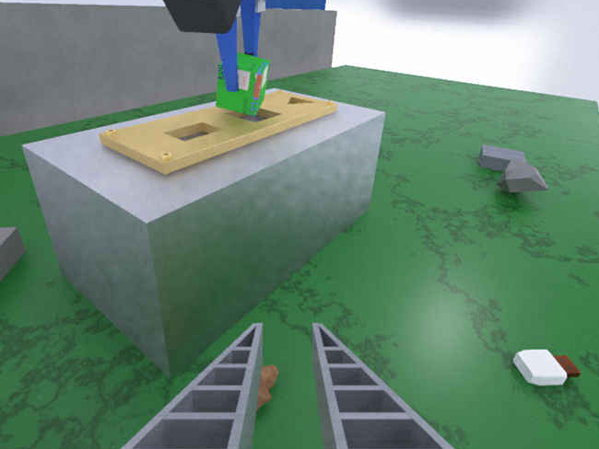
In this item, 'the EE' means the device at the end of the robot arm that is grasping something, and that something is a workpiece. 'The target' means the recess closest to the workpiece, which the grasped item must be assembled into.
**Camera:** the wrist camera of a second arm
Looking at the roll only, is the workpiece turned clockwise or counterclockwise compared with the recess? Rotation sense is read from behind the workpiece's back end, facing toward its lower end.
counterclockwise
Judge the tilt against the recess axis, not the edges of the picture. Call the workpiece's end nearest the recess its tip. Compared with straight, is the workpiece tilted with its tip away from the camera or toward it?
It's tilted with its tip away from the camera.
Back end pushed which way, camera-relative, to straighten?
Away from the camera.
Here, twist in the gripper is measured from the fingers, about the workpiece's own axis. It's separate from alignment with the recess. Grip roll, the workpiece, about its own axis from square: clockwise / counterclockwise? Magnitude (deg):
counterclockwise, 7°
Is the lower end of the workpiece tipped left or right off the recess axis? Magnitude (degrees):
left, 7°
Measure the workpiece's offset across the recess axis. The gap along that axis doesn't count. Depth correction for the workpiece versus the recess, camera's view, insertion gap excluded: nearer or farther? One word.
nearer
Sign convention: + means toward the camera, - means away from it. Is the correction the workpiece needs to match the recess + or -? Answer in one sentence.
The correction is +.
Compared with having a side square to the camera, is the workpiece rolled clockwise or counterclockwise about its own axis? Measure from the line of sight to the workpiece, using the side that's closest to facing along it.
clockwise
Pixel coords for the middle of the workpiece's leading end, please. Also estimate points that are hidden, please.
(240, 103)
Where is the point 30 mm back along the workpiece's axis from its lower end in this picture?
(245, 68)
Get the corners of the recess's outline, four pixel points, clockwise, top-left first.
(224, 113), (252, 106), (282, 114), (255, 122)
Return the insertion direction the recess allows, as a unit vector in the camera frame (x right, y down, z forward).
[-0.05, 0.89, 0.45]
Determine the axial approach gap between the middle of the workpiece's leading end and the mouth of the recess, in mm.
5.6 mm
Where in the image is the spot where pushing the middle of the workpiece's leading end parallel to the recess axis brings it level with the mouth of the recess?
(240, 110)
